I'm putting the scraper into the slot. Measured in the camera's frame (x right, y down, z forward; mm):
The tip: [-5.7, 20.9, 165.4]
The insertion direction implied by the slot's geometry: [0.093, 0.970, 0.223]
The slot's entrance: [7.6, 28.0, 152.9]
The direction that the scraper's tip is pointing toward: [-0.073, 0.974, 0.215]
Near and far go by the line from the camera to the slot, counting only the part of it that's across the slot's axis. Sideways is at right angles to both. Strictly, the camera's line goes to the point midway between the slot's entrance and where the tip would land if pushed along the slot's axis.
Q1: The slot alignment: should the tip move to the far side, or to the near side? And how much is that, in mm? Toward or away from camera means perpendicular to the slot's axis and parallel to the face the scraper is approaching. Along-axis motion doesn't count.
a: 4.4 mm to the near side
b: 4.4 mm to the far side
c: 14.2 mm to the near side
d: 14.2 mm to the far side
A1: c

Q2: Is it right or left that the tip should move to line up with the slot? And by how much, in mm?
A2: 12.4 mm right

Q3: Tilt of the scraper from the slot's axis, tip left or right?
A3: Left

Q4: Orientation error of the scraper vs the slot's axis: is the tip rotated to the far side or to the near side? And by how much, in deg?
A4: 0.2° to the near side
